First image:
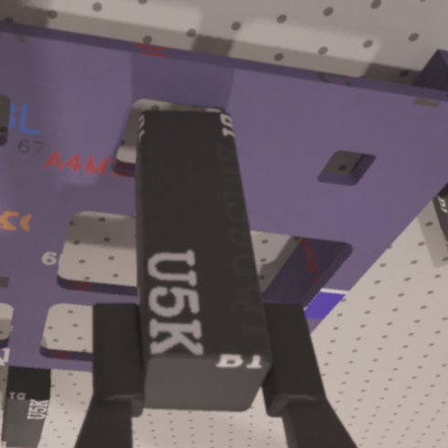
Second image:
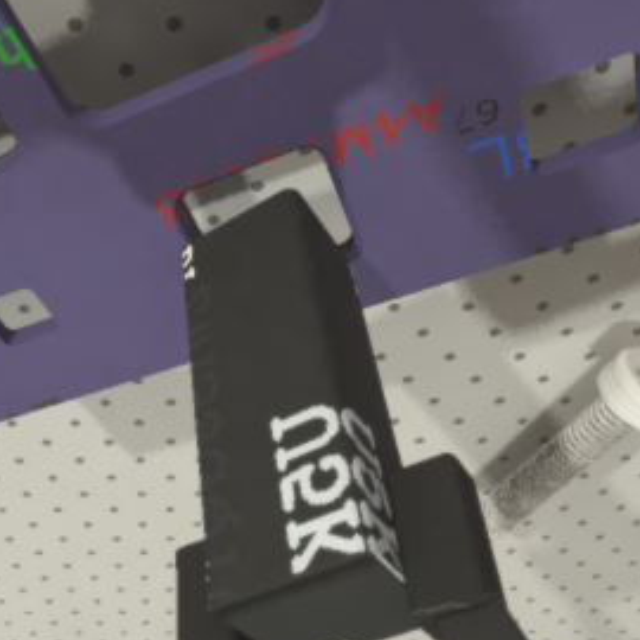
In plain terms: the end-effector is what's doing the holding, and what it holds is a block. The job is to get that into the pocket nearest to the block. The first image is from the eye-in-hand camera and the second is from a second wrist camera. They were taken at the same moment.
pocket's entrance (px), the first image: (168, 144)
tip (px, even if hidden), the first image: (180, 144)
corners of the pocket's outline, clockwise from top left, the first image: (134, 100), (228, 114), (198, 182), (113, 171)
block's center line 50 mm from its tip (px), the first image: (196, 327)
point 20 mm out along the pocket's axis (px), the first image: (175, 205)
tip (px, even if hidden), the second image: (266, 257)
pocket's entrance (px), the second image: (270, 229)
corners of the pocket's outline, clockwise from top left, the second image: (176, 201), (317, 147), (359, 255), (230, 298)
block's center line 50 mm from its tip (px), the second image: (312, 528)
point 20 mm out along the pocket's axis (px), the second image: (281, 320)
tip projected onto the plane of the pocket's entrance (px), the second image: (265, 245)
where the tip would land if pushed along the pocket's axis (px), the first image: (179, 136)
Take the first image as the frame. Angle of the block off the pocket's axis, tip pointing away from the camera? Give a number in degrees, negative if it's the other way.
1
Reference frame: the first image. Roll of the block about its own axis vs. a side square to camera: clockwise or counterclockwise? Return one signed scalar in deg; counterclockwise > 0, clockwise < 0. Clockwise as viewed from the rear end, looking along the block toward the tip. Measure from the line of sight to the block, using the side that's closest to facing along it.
-10
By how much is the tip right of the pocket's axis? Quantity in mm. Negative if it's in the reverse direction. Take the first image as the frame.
2.8
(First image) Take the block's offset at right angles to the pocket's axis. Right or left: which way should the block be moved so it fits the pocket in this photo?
left
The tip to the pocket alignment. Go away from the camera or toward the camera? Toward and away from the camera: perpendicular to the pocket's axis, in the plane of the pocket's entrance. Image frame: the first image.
away
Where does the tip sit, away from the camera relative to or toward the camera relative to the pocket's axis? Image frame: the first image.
toward
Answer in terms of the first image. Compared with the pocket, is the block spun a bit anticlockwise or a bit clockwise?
anticlockwise
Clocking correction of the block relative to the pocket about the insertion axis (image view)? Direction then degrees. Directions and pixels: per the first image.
CW 10 deg
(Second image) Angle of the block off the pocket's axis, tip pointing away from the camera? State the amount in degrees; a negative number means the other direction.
0
